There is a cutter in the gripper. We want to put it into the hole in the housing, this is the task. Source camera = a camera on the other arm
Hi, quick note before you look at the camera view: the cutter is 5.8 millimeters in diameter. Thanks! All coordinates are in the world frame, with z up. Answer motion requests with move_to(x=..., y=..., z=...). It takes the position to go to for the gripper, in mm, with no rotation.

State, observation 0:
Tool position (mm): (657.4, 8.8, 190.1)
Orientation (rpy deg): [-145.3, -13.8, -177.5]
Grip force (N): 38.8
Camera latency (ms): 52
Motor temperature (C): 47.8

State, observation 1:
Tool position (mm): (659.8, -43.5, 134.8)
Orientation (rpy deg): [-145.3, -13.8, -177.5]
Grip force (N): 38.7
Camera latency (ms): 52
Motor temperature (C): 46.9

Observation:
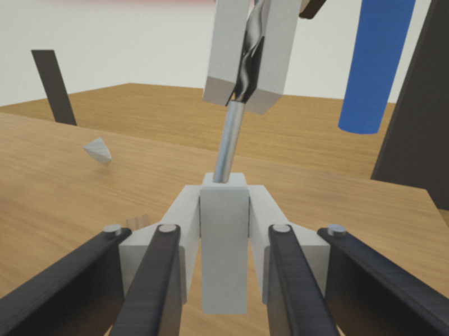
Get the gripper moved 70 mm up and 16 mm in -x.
move_to(x=643.8, y=-43.5, z=204.8)
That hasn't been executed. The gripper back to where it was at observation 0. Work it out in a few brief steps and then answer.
Now at (659.8, -43.5, 134.8)
Move by (-2.4, 52.3, 55.3)
x: 659.8 - 2.4 = 657.4
y: -43.5 + 52.3 = 8.8
z: 134.8 + 55.3 = 190.1
Answer: move_to(x=657.4, y=8.8, z=190.1)
